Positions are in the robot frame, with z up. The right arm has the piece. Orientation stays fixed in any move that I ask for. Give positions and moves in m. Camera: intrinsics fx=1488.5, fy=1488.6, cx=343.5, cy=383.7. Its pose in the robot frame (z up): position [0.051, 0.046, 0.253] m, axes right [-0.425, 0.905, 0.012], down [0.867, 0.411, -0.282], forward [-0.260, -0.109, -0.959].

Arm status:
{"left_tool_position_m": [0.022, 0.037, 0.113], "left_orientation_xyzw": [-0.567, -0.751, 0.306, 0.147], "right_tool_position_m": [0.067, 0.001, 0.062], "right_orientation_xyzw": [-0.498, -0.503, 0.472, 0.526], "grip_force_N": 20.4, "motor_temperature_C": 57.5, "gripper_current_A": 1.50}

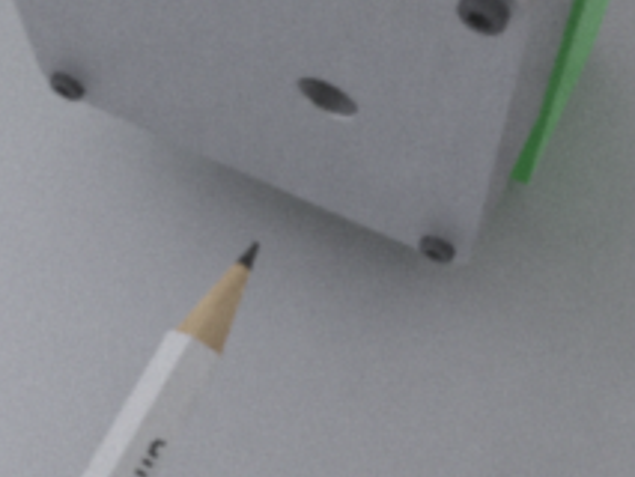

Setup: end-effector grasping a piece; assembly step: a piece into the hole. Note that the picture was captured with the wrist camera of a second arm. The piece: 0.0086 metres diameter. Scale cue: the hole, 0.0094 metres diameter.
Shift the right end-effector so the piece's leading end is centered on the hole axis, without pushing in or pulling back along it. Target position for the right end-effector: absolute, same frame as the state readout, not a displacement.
[0.067, 0.000, 0.062]
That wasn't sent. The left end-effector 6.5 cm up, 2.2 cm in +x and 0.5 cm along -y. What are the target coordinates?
[0.044, 0.032, 0.178]
